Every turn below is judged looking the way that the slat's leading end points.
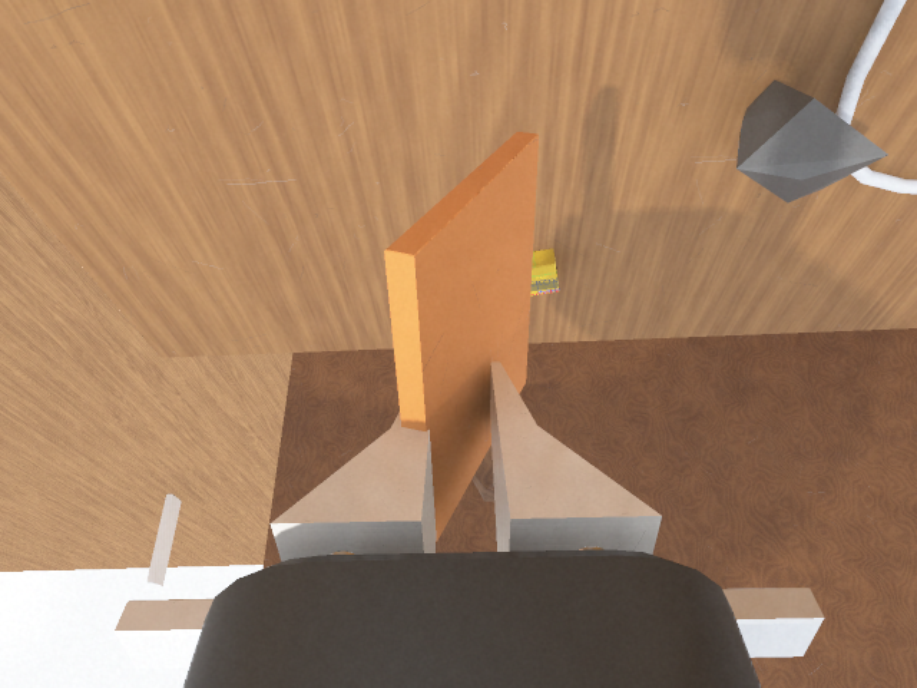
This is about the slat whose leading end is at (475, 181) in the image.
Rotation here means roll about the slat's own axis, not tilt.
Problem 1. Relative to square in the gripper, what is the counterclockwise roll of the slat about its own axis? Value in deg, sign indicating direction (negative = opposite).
+24
